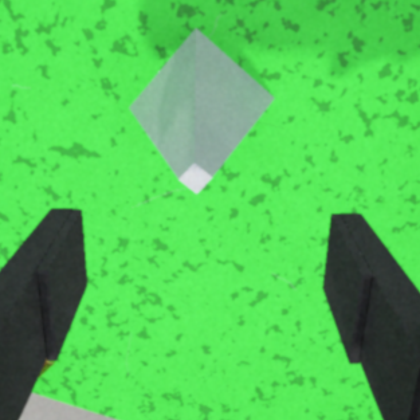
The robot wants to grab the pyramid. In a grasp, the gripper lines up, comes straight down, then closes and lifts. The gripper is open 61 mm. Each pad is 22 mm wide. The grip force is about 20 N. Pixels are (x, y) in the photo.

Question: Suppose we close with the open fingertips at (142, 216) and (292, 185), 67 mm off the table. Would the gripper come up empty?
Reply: Yes
